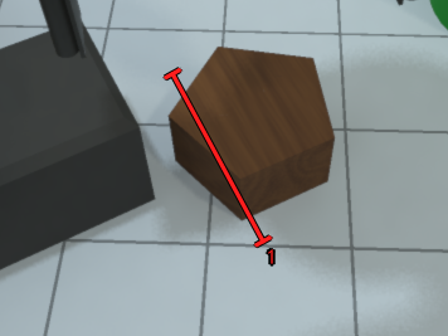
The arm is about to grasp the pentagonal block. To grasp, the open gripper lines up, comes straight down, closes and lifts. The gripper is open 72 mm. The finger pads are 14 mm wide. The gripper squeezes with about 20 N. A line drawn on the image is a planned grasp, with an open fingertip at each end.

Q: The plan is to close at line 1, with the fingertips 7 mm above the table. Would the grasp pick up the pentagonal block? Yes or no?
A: Yes
